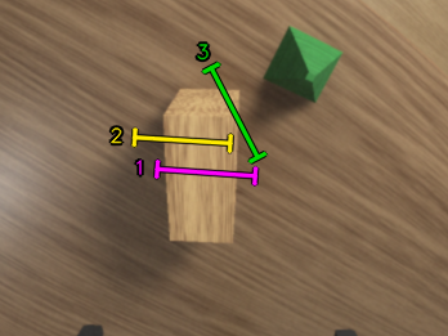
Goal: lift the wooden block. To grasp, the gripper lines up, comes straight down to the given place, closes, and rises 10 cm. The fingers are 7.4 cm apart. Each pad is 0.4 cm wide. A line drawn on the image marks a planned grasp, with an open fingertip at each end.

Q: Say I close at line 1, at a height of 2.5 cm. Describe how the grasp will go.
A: It's held firmly, and lifts cleanly.
